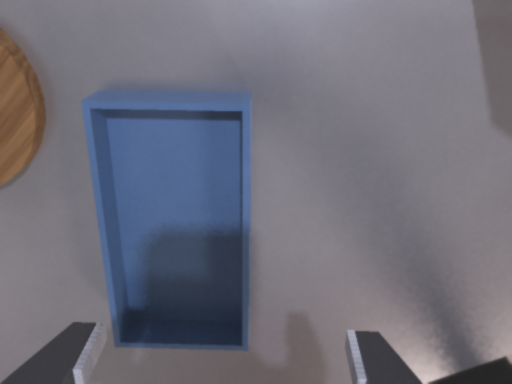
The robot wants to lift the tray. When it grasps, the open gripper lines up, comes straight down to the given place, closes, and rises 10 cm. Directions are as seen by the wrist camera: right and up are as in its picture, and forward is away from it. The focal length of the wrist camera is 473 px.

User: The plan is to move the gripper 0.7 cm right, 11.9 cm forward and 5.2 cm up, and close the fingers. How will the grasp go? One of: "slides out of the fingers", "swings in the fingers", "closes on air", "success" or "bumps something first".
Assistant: closes on air
